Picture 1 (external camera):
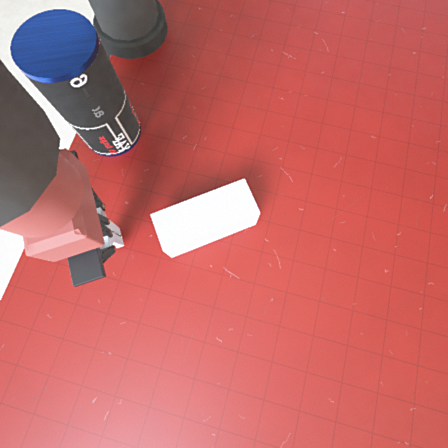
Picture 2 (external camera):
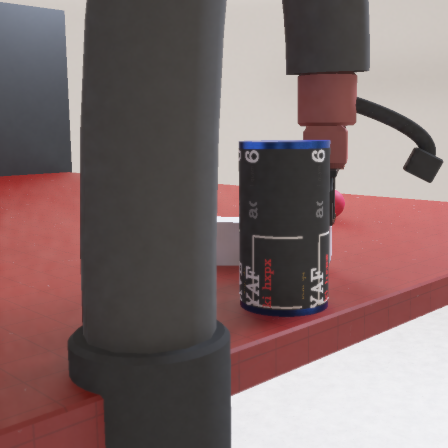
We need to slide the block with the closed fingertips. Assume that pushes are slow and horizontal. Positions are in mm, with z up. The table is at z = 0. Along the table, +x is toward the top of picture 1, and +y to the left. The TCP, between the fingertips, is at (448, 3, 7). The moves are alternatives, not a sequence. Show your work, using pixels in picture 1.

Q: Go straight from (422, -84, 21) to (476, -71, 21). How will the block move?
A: Center of mass: (206, 219)
Path: (199, 261) to (187, 208)
Looking along the push, its line passes 16 mm left of the center of mass.
Pushing on the left turns it clockwise.
Answer: It slides, and turns clockwise by about 45° (seen from above).

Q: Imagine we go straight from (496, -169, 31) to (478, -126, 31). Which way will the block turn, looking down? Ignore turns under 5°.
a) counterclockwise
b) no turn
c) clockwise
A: Center of mass: (206, 219)
Path: (284, 186) to (242, 202)
The line of the push goes through the center of mass.
That leaves almost no lever to turn it.
Answer: b

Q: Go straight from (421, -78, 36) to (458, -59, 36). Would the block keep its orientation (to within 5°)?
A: Center of mass: (206, 219)
Path: (190, 260) to (172, 222)
Looking along the push, its line passes 31 mm left of the center of mass.
Pushing on the left turns it clockwise.
Answer: No.
